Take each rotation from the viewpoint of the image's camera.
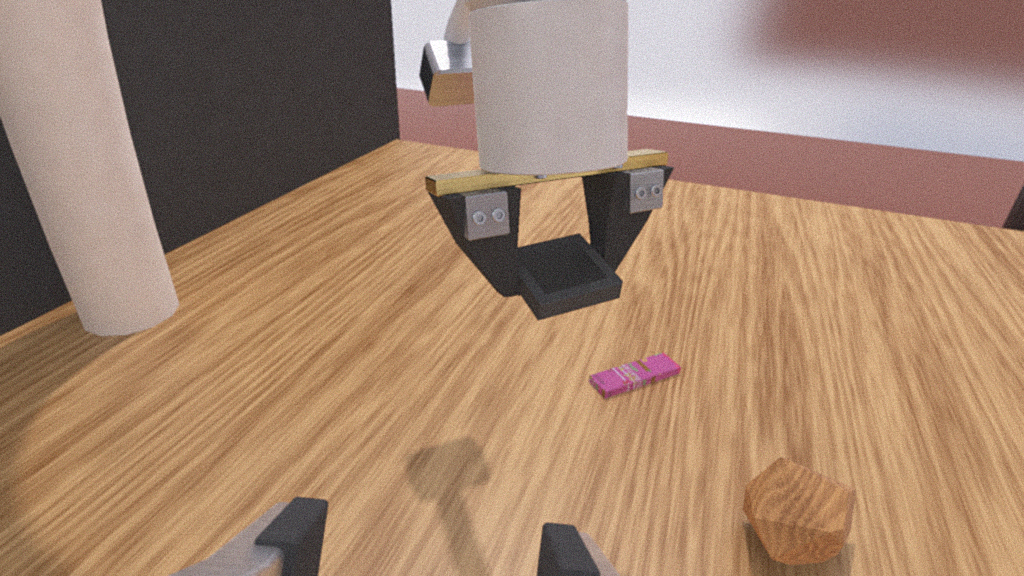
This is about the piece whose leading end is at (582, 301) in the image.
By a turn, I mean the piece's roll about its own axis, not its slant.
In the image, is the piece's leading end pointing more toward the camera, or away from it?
toward
